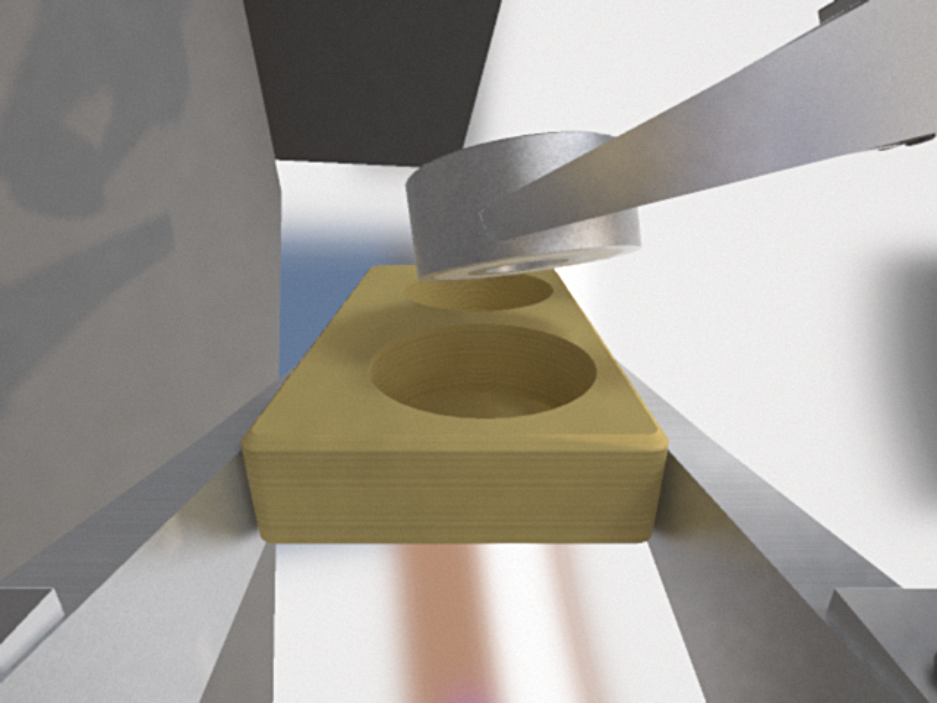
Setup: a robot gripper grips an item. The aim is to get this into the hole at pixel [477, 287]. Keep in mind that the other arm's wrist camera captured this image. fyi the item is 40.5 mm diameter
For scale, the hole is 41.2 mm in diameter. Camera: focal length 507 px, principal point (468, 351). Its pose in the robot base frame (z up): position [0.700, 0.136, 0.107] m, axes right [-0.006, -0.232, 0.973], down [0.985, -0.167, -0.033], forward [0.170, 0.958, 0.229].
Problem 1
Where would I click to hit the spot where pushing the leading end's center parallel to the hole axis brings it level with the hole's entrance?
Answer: (523, 346)
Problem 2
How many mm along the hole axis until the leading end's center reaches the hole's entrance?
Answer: 16.1 mm
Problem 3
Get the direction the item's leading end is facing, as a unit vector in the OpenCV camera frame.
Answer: [0.13, 0.99, 0.07]
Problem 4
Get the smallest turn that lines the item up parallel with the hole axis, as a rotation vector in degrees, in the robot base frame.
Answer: [-2, 3, 20]
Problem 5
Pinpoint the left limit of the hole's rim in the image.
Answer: (403, 286)
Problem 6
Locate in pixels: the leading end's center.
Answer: (526, 266)
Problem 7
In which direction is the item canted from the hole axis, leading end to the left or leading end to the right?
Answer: right
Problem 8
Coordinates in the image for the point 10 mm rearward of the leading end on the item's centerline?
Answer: (520, 211)
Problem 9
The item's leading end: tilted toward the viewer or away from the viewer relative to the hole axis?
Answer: toward
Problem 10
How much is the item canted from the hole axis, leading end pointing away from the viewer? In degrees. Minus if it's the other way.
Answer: -18
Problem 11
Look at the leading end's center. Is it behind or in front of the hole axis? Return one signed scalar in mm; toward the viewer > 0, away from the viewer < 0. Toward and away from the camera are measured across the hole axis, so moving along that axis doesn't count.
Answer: 42.1
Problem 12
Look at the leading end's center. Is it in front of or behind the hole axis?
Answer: in front
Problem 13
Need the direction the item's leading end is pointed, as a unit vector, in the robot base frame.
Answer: [0.99, -0.13, 0.11]
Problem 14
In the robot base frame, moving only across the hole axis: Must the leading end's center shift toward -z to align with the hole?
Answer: no
